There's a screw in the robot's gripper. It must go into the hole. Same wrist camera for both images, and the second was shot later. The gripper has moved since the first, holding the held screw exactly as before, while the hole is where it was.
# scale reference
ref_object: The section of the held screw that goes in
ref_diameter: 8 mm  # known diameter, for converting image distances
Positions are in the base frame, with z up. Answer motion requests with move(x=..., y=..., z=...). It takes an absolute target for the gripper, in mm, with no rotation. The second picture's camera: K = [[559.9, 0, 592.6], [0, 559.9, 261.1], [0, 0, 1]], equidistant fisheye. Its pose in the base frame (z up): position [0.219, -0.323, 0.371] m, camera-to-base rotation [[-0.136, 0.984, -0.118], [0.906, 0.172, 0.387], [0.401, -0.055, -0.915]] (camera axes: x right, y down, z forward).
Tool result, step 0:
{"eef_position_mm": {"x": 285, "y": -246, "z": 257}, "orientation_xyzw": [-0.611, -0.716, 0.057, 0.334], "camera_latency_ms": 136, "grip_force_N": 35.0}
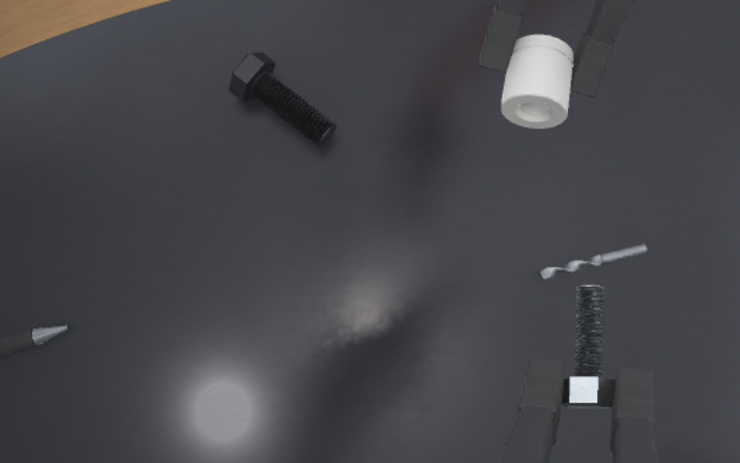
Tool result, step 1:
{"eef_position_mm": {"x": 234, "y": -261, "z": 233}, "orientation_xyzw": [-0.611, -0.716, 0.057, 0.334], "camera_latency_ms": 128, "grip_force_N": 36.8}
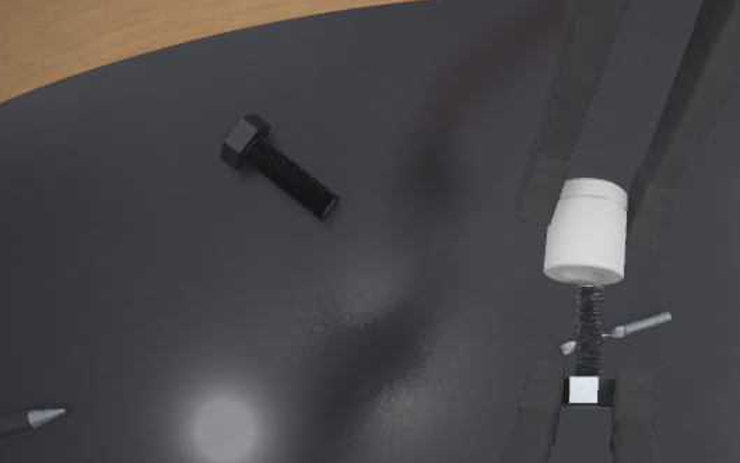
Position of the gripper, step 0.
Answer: {"x": 285, "y": -246, "z": 257}
